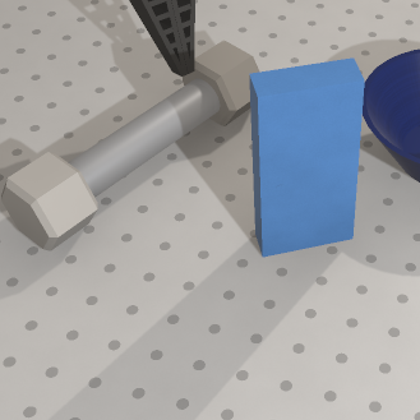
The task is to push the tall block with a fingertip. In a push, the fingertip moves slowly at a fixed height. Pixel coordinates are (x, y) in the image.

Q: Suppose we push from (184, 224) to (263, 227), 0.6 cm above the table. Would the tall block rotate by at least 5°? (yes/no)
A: no
